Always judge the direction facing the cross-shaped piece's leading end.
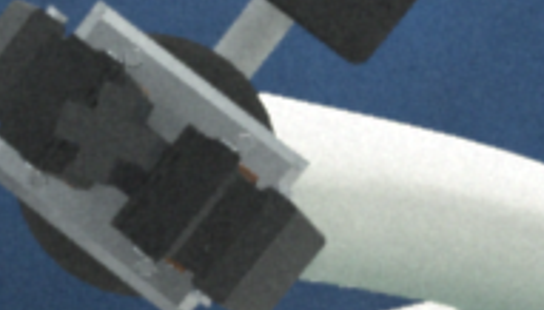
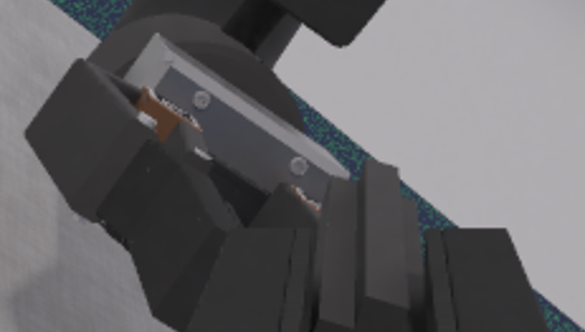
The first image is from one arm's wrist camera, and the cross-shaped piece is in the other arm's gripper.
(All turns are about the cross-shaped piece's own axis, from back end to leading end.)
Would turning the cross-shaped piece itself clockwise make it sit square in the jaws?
Yes
